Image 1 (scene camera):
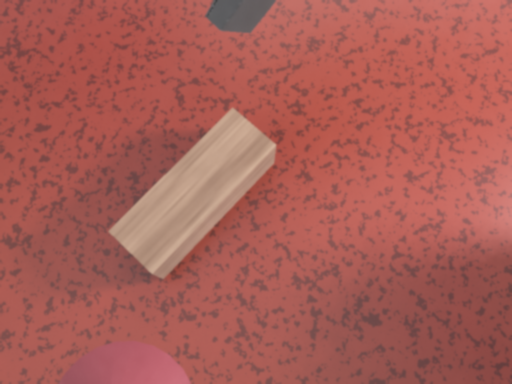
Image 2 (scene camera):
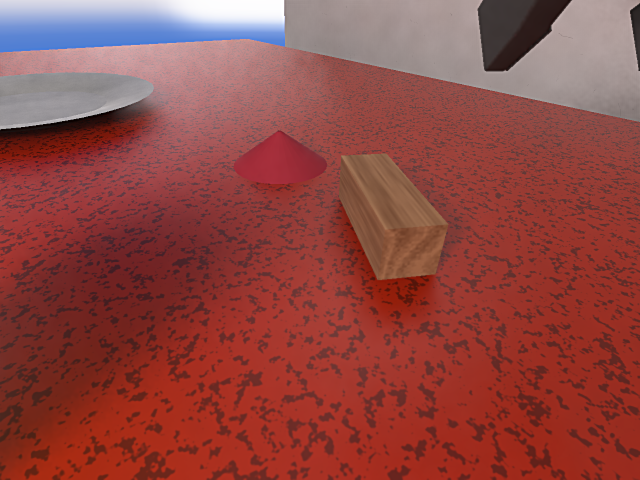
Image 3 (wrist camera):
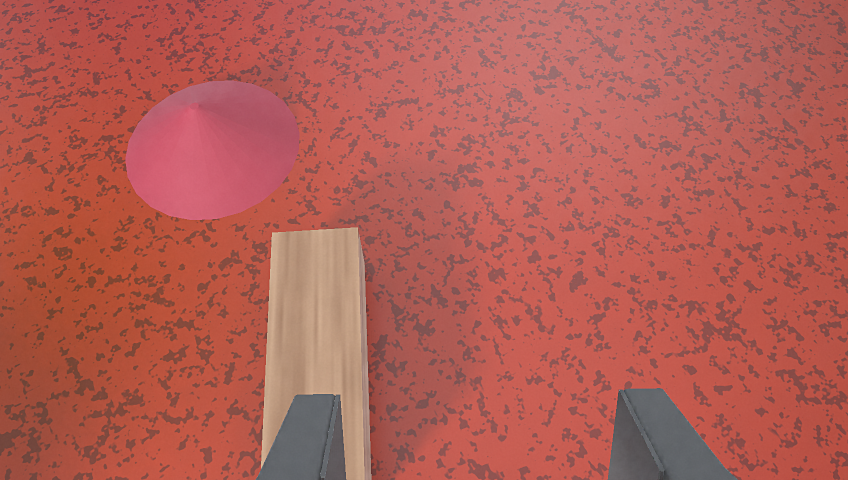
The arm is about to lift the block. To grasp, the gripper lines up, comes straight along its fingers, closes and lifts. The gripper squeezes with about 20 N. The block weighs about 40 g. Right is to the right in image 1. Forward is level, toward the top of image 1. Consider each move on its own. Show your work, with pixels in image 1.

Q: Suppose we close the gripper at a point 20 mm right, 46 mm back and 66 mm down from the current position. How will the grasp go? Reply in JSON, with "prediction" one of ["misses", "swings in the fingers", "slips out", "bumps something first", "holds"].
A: Open fingertips: (204, 124) and (273, 192)
Their height above the table: 32 mm
Way in: clear.
The fingers overlap it by 6 mm from their tips.
Width at the pads: 28 mm
Once gripped, the pads press on it head-on.
Weight: about 40 g
Center of mass: (197, 194)
The pads can hold that.
Answer: {"prediction": "holds"}

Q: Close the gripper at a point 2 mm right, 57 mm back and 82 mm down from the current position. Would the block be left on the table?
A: Open fingertips: (169, 156) and (234, 222)
Their height above the table: 17 mm
Way in: clear.
The fingers overlap it by 30 mm from their tips.
Width at the pads: 29 mm
Once gripped, the pads press on it head-on.
Weight: about 40 g
Center of mass: (197, 194)
The pads can hold that.
Answer: No.

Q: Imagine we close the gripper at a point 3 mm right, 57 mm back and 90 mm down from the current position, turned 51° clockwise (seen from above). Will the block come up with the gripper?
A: Open fingertips: (197, 238) and (210, 149)
Their height above the table: 9 mm
Way in: a finger hits the block at (274, 143).
Answer: No.

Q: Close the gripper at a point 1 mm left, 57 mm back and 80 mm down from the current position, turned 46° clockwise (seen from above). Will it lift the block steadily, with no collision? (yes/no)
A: Open fingertips: (192, 234) and (198, 141)
Their height above the table: 19 mm
Way in: a finger hits the block at (253, 125).
Answer: no

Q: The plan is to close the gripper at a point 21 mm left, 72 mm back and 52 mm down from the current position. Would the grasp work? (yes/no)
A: Open fingertips: (102, 166) and (175, 243)
Their height above the table: 47 mm
Way in: clear.
Between the pads: nothing. They close 13 mm to the side of it.
Answer: no
